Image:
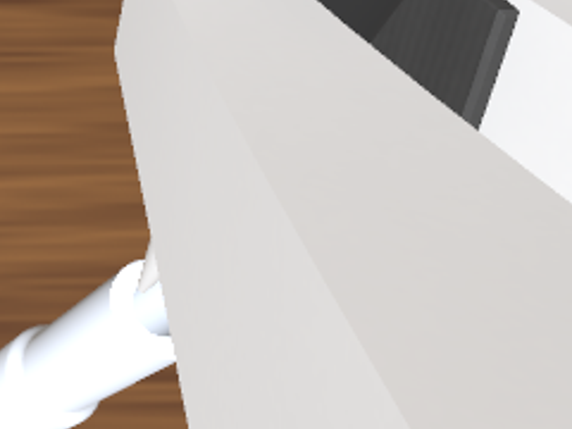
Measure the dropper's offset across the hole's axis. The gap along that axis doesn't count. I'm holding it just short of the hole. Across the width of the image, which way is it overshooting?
To the left.
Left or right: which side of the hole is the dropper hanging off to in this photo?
left
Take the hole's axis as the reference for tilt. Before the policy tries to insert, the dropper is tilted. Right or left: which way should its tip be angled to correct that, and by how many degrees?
Left, 12 degrees
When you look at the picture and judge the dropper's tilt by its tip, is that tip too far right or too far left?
The tip is too far right.
